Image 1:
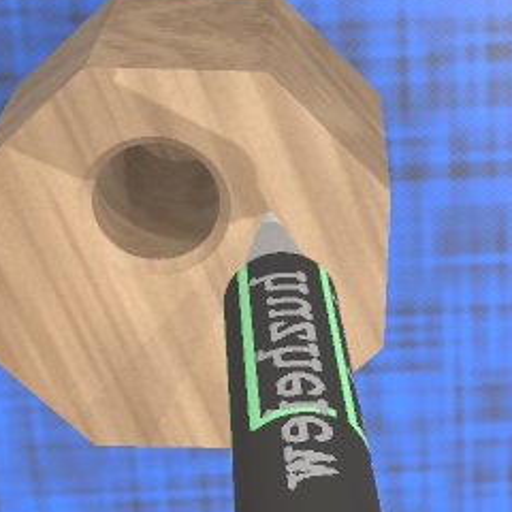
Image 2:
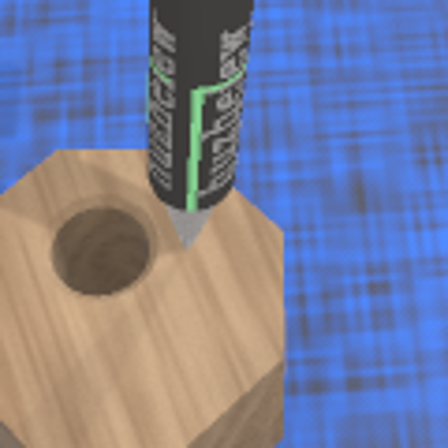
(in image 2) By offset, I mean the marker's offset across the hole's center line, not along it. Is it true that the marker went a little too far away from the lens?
No
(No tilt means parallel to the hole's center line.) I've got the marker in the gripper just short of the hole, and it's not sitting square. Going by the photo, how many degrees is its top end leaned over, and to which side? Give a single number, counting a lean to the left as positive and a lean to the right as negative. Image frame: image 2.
-5°
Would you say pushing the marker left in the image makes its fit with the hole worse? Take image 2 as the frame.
No
